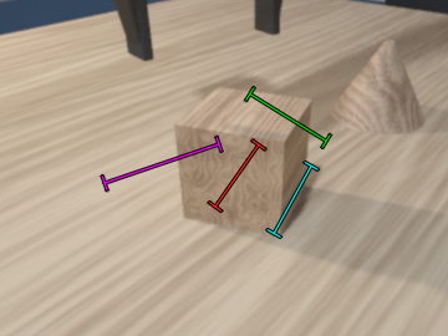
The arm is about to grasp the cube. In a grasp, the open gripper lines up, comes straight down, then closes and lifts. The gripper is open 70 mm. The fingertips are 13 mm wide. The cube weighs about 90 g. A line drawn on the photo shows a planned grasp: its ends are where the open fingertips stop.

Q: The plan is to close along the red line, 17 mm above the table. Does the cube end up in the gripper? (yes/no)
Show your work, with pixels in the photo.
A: Open fingertips: (215, 206) and (258, 144)
Way in: clear.
The fingers overlap it by 36 mm from their tips.
Width at the pads: 52 mm
Once gripped, the pads press on it head-on.
Weight: about 90 g
Center of mass: (247, 158), 5 mm horizontally from the middle of where it's gripped
The pads can hold that.
Answer: yes
